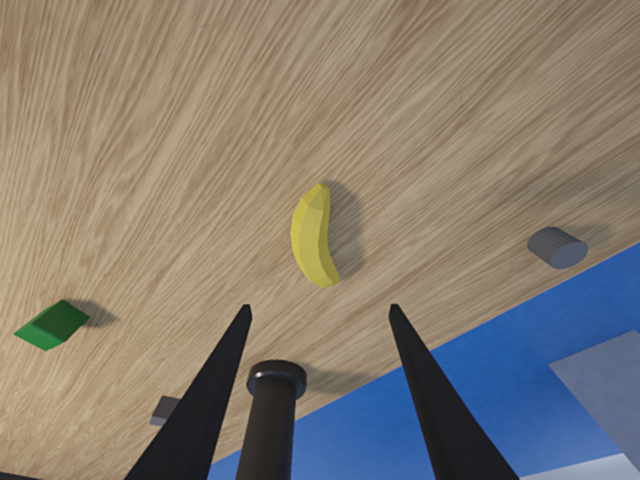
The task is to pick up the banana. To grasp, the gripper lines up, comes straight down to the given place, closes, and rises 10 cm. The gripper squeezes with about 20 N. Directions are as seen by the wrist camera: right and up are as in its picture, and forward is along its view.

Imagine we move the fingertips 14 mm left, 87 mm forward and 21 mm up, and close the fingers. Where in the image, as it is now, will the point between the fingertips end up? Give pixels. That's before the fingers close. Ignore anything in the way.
[304, 256]

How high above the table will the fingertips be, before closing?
32 mm

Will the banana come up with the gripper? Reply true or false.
false
